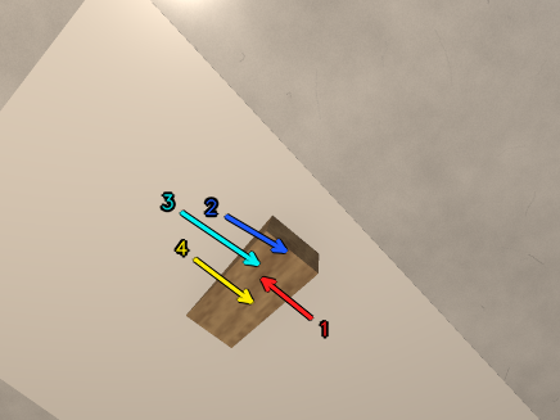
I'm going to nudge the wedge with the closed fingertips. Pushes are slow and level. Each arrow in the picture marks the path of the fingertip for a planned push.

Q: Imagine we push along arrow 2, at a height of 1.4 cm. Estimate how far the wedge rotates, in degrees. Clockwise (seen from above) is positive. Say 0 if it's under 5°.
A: 33
